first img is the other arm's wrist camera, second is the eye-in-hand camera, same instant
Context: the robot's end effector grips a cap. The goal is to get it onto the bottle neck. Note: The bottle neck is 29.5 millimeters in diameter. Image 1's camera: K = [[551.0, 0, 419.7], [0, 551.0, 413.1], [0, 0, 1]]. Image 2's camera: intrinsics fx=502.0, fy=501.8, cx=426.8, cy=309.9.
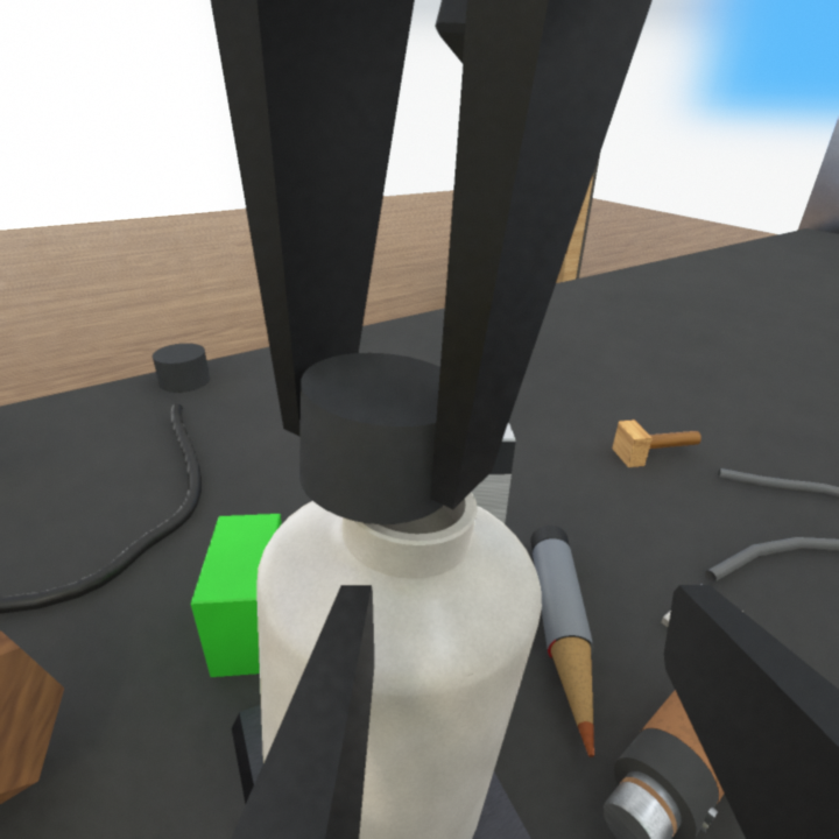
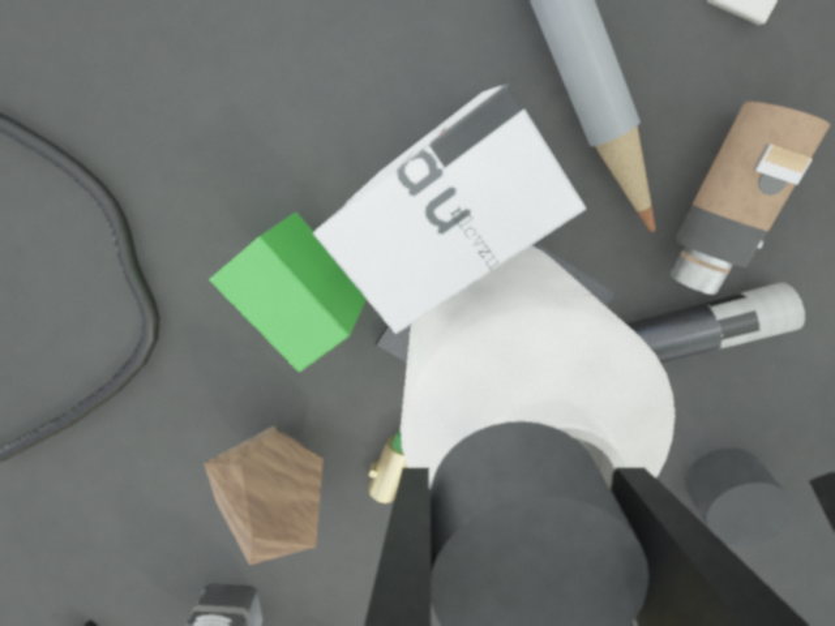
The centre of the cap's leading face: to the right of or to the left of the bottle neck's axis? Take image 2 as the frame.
Left
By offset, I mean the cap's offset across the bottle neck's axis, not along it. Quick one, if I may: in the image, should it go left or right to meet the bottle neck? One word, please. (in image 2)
right
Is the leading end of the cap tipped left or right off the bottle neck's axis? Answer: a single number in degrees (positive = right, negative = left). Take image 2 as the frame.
0
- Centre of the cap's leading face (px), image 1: (377, 475)
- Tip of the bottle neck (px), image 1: (411, 497)
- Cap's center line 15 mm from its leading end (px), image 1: (383, 417)
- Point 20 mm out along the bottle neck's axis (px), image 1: (421, 418)
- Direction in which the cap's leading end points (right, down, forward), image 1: [-0.12, 0.88, 0.46]
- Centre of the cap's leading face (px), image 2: (514, 495)
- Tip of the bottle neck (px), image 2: (558, 488)
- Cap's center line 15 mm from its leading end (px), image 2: (529, 552)
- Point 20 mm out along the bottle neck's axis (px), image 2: (587, 565)
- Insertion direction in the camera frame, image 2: [0.00, -0.31, 0.95]
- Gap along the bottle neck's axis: 1.9 mm
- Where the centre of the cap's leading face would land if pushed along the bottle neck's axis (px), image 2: (513, 489)
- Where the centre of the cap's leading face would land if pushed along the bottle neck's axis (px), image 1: (376, 482)
